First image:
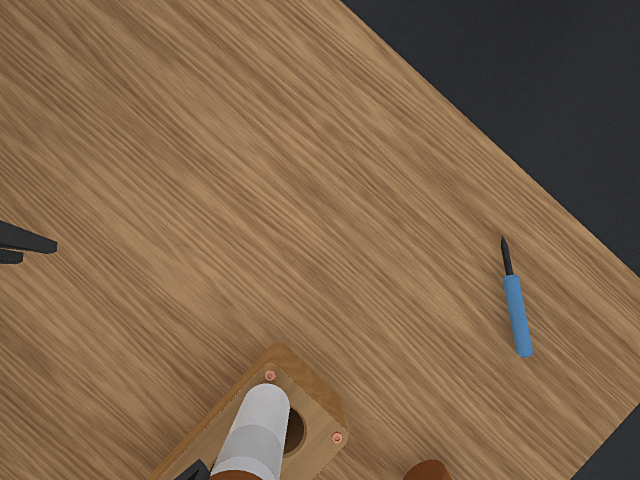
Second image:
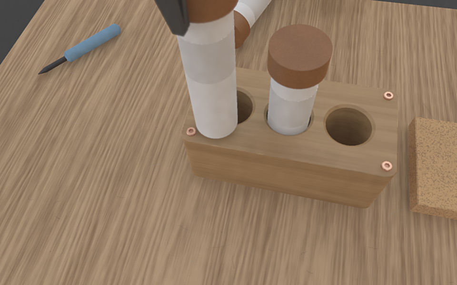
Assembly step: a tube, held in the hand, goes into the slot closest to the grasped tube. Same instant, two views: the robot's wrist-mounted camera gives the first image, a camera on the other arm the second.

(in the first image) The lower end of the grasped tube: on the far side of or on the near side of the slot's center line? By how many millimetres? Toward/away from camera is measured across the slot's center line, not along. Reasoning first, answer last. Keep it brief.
The first image: tip at (266, 406), slot at (278, 430)
The second image: tip at (216, 121), slot at (231, 105)
Let g be the gap along the axis, d the offset away from the first image's camera, and s the offset to the right in the first image
s ≈ -8.5 mm
In the first image it looks -9.5 mm out along the axis: 0.42 g + 0.91 d + 0.04 s = -9.5
In the second image it looks -8.1 mm out along the axis: 0.59 g + 0.2 d + 0.78 s = -8.1
Solving: g = 1.1 mm, d = -10.6 mm
Final answer: 10.6 mm to the near side
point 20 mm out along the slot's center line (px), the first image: (275, 451)
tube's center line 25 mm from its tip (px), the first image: (259, 430)
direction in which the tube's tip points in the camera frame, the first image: [-0.01, 0.00, 1.00]
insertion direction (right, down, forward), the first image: [-0.01, 0.00, 1.00]
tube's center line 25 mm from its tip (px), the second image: (213, 92)
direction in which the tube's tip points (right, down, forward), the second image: [0.04, 0.50, 0.86]
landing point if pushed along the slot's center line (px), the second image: (216, 122)
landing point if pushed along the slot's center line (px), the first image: (266, 405)
